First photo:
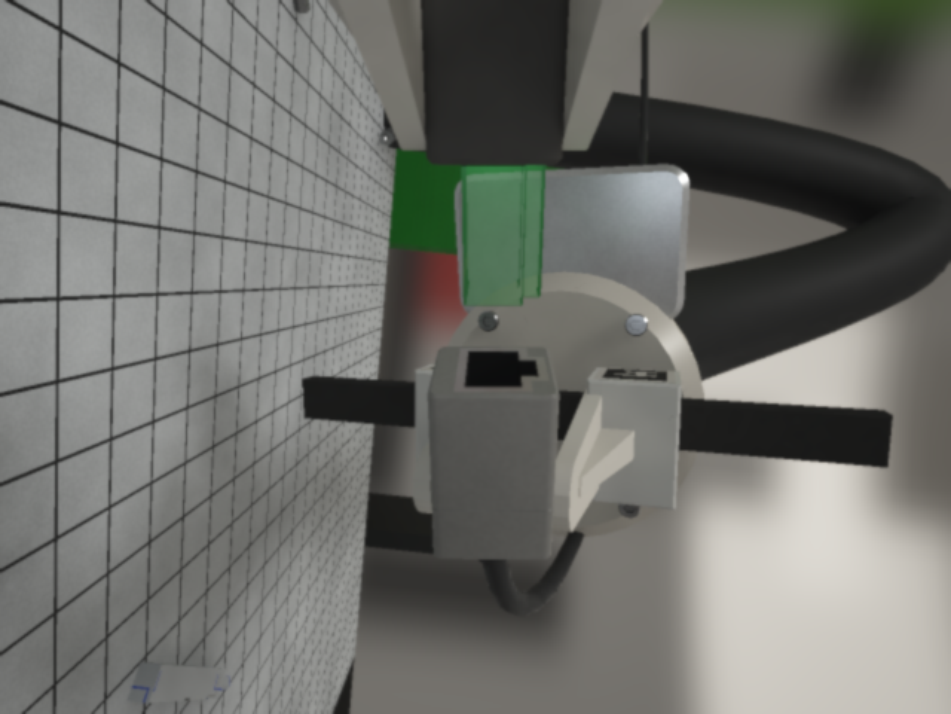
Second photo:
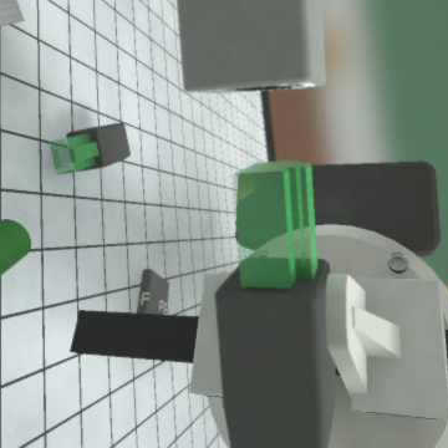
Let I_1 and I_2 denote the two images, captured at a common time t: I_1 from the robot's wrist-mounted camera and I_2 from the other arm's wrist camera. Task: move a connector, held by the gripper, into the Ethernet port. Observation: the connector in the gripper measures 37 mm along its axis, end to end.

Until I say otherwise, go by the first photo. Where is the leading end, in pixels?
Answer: [493, 292]
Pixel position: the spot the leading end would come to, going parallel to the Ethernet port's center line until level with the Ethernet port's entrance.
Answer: [492, 373]
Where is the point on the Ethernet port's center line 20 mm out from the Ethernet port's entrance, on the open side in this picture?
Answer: [494, 210]
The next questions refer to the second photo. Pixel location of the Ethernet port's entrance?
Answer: [260, 88]
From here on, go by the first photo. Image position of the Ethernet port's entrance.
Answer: [493, 368]
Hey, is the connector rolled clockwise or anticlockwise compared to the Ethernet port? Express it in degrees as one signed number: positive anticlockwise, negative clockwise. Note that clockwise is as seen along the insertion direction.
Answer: 0
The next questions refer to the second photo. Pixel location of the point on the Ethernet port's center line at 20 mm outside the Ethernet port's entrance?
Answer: [270, 237]
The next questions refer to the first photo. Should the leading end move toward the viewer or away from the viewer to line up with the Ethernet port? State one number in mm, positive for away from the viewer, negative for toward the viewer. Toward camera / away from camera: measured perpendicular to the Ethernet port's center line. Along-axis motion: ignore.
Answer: 2
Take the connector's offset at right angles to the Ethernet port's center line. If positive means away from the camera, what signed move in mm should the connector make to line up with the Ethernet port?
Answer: +2 mm
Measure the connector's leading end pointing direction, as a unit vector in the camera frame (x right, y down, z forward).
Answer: [0.00, 0.93, 0.37]
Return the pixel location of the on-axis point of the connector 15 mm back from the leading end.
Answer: [494, 160]
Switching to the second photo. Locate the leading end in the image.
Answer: [268, 166]
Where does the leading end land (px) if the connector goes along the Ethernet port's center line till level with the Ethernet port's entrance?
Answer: [263, 88]
